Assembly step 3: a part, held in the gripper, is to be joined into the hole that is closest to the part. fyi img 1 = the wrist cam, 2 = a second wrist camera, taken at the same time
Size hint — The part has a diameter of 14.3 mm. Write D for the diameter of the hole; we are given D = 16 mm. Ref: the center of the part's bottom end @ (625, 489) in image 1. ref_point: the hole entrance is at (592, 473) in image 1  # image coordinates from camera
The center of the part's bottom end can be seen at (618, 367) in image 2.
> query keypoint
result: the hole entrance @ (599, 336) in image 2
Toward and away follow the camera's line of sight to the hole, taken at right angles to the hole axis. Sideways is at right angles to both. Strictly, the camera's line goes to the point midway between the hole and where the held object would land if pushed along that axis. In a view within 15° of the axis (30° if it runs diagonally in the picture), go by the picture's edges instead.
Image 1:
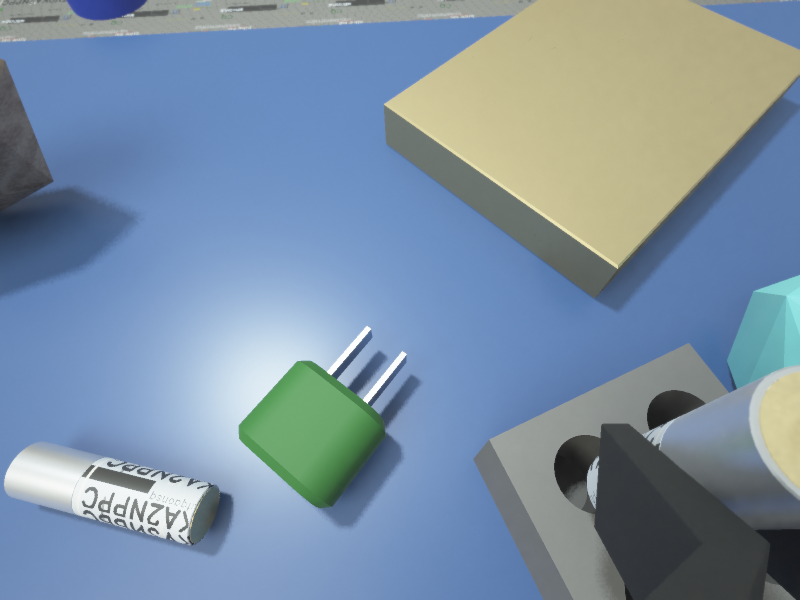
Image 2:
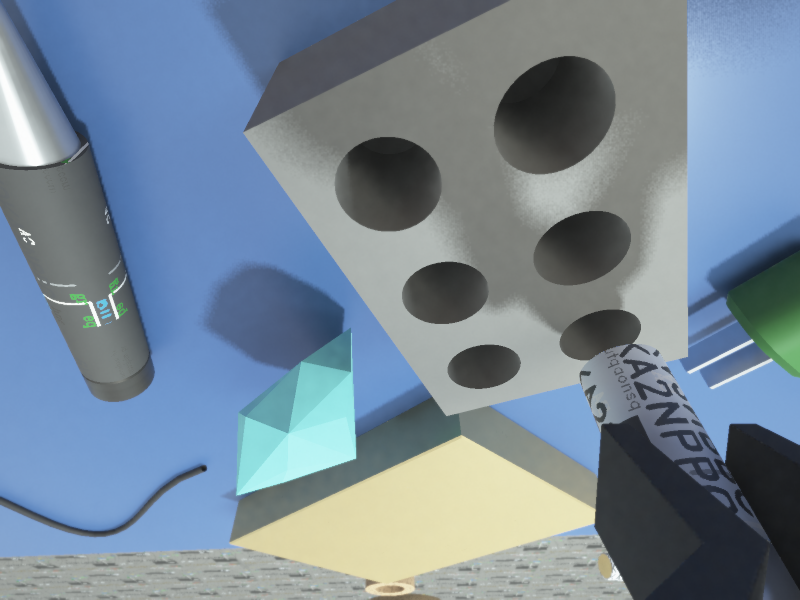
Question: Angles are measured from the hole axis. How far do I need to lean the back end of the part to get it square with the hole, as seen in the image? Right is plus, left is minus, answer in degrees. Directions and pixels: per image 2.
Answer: -2°
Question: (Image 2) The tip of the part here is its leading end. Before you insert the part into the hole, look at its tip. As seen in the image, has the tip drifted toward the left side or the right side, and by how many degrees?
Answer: The left side, 2 degrees
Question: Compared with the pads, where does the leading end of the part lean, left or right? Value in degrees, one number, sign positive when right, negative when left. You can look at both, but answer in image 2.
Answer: -3
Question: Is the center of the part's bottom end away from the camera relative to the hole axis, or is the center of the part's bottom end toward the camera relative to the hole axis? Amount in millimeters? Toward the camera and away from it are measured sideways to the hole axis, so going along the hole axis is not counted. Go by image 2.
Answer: 4.4 mm toward
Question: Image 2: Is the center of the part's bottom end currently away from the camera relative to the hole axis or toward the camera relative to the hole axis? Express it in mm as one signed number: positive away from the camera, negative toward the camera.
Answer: -4.4
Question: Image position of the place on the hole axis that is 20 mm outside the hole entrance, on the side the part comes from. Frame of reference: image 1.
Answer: (632, 458)
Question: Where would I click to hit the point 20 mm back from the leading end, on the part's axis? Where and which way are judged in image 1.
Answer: (677, 477)
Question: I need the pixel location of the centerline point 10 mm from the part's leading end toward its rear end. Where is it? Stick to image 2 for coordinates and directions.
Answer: (642, 417)
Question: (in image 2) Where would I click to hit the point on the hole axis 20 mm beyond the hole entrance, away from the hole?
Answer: (637, 424)
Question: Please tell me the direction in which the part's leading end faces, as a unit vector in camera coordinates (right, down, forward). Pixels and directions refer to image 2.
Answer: [-0.05, -0.70, 0.71]
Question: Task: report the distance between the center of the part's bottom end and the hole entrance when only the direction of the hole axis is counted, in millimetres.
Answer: 11.0
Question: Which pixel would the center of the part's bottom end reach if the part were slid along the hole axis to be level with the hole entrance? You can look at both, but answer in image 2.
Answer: (598, 322)
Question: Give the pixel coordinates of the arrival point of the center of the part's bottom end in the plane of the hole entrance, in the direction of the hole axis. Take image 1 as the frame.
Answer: (603, 494)
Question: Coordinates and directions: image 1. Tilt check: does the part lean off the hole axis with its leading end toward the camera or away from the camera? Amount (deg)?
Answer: 2° away
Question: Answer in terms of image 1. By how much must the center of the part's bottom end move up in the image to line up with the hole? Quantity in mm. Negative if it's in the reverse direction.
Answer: +4.5
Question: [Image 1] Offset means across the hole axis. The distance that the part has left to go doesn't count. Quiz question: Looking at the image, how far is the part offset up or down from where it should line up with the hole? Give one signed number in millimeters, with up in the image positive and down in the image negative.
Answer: -4.5 mm
